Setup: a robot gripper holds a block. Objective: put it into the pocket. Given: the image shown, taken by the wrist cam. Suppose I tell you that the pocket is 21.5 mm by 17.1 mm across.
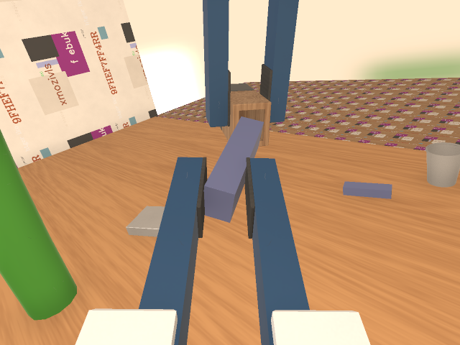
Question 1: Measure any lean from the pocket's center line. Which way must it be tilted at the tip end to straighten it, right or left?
left
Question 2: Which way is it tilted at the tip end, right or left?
right
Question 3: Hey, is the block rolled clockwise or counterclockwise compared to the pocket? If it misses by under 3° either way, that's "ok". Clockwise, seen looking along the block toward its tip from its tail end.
clockwise
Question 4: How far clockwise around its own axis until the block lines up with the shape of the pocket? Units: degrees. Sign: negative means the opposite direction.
-7.2
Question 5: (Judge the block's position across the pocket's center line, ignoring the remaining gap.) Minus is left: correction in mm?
6 mm
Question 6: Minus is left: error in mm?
-6 mm
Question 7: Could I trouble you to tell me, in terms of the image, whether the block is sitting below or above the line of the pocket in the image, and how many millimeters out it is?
Above, 2 mm
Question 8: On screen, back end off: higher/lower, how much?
Lower, 10.1°
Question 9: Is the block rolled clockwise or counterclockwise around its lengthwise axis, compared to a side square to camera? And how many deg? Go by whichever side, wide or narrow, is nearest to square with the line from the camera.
counterclockwise, 11.3°
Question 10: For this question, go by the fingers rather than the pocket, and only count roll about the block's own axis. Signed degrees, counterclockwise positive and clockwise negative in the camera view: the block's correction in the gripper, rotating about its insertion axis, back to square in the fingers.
6.0°
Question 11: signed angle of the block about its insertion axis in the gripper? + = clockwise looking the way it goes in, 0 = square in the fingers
+6.0°
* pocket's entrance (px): [251, 126]
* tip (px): [250, 132]
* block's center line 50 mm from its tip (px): [226, 185]
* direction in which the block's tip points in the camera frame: [0.27, -0.60, 0.76]
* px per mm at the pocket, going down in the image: 1.5
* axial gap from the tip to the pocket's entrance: 16 mm
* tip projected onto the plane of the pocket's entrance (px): [243, 124]
